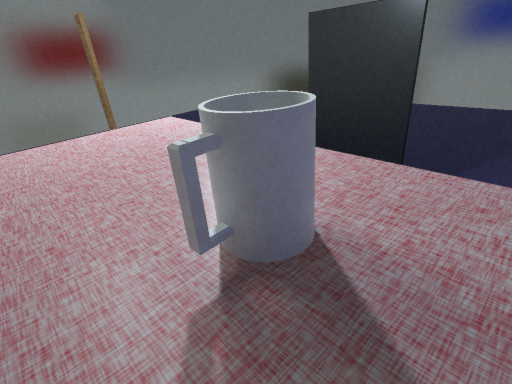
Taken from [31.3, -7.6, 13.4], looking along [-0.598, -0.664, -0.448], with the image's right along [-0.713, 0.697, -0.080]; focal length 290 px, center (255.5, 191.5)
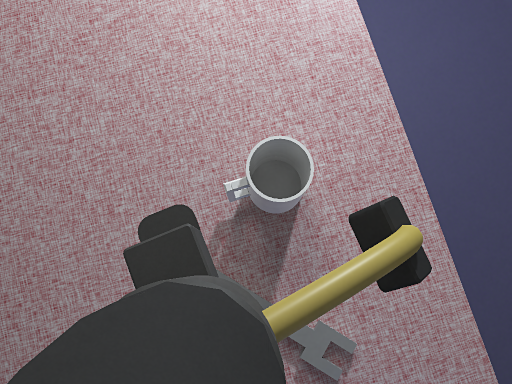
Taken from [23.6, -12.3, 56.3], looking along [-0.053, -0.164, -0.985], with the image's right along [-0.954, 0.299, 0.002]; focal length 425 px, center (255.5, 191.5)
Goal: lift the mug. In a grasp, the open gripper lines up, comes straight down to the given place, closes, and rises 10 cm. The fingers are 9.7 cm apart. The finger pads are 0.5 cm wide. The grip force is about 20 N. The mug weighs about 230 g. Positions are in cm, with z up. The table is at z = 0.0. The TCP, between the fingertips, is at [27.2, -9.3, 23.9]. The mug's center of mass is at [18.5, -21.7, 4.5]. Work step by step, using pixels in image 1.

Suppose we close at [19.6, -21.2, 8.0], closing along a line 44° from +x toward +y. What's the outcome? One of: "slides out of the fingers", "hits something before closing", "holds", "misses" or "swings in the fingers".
Open fingertips: [238, 172] and [248, 123]
Their height above the table: 8.0 cm
Way in: a finger hits the mug at [242, 94].
Answer: hits something before closing
